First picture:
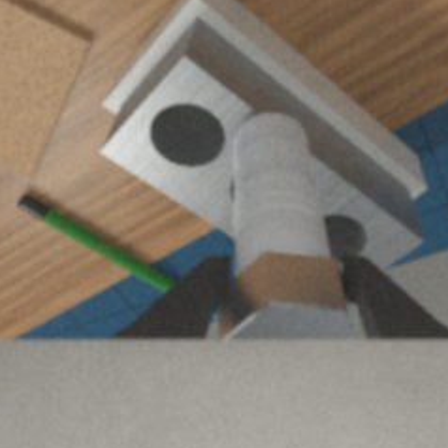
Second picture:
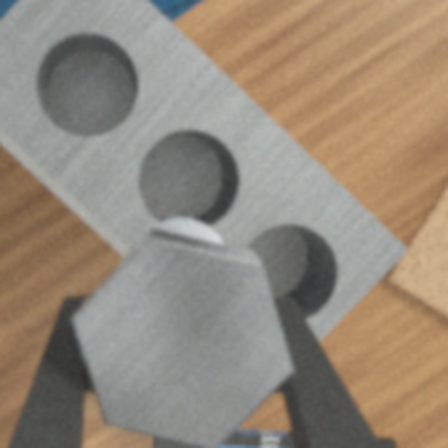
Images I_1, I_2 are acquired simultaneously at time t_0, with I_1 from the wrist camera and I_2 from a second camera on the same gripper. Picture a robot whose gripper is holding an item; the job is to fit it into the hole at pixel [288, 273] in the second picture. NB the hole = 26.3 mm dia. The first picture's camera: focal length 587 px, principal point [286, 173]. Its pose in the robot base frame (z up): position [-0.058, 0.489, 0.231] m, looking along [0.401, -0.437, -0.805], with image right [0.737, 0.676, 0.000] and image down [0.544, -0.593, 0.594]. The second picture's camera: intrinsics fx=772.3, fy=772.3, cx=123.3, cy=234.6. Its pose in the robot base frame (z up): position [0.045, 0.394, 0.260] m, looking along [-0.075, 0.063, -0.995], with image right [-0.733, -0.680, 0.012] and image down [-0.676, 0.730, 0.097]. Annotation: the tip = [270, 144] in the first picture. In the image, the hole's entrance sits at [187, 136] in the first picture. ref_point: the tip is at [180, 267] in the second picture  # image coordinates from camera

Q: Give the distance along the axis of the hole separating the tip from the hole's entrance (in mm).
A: 2 mm
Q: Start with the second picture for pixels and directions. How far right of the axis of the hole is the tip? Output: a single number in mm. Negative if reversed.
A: -29
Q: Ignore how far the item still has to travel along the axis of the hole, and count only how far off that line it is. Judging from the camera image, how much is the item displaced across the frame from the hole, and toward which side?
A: 29 mm toward the left
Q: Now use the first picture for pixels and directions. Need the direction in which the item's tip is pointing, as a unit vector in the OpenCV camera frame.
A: [-0.08, -0.59, 0.80]
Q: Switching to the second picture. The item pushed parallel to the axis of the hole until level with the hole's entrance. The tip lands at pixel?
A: [179, 265]
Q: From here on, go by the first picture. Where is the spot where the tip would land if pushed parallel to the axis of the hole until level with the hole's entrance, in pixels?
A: [270, 141]
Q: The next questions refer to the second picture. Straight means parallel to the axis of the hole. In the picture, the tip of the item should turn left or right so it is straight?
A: left
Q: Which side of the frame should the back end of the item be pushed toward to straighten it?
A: Right
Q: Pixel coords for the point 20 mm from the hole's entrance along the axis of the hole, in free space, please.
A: [307, 286]
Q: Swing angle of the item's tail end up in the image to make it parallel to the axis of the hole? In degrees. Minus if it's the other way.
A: 0.1
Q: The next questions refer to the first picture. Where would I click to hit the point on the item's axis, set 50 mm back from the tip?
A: [281, 244]
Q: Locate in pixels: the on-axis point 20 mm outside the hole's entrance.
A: [179, 170]
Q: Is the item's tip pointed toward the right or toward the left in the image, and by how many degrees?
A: Toward the left, 4.6°
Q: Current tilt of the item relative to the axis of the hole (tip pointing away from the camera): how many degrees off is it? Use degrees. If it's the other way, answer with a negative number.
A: 0.9
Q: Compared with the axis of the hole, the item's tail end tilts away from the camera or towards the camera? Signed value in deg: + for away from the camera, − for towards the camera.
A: -0.9
